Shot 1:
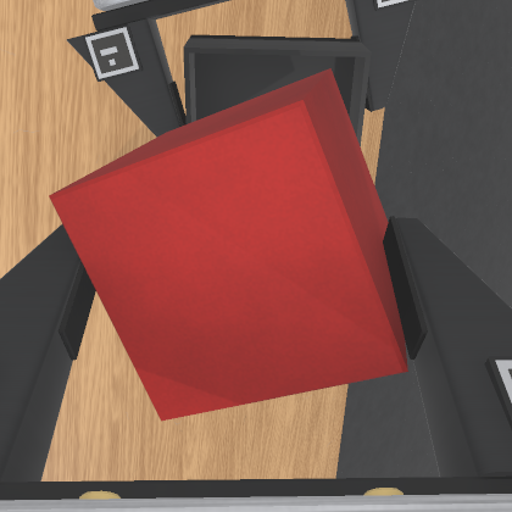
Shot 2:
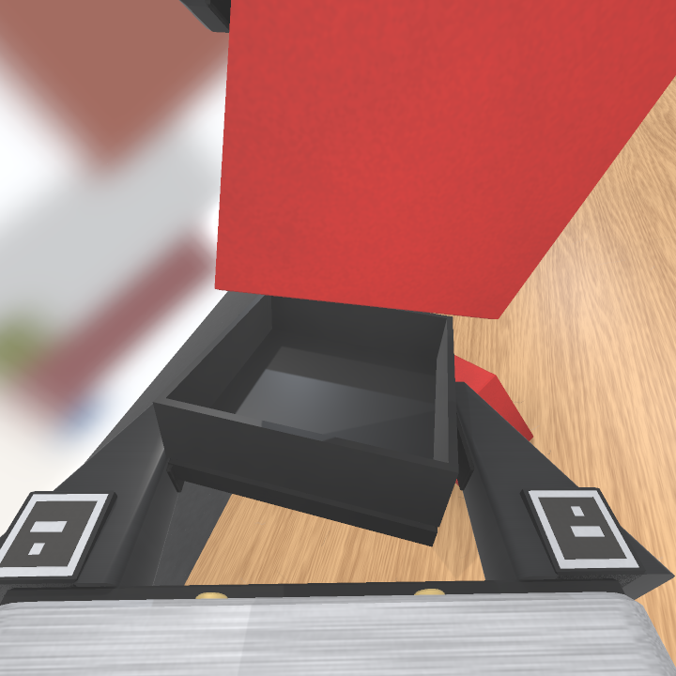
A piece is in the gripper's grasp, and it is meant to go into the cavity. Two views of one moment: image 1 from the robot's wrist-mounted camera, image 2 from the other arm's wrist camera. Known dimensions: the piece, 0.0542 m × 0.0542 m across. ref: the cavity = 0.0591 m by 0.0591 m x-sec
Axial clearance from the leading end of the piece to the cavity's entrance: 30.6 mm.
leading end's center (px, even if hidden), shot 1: (278, 184)
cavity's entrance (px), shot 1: (274, 137)
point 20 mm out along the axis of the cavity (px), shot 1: (277, 160)
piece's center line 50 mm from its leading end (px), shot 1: (236, 258)
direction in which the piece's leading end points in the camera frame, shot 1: [0.20, -0.26, 0.94]
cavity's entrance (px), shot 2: (333, 350)
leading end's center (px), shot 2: (345, 232)
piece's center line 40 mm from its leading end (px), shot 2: (413, 10)
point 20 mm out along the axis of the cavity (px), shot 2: (339, 280)
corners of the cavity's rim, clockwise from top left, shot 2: (271, 288), (447, 318), (448, 463), (165, 398)
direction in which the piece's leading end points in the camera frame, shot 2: [-0.26, 0.70, 0.66]
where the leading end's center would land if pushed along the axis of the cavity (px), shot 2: (336, 343)
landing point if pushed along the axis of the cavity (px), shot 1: (274, 146)

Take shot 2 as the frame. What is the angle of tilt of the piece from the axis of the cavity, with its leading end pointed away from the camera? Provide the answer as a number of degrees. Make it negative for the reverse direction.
11

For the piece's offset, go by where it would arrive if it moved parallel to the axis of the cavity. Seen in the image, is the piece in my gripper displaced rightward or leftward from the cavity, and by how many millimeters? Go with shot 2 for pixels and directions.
Rightward, 0.6 mm

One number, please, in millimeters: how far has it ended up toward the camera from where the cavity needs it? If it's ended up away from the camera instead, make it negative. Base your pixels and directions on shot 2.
-3.3 mm

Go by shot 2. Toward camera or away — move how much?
3.3 mm toward the camera.

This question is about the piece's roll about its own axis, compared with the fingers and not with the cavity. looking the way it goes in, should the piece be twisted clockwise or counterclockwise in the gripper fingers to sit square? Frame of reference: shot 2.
clockwise

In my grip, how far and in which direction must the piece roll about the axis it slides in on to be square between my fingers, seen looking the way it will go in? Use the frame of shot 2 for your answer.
24° clockwise

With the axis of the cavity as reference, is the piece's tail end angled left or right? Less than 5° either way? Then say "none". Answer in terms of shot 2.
right

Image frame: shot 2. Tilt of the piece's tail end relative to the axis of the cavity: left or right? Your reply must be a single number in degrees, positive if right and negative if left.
12

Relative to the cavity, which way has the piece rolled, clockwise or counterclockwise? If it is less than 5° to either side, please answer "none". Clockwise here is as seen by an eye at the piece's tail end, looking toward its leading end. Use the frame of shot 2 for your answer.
counterclockwise
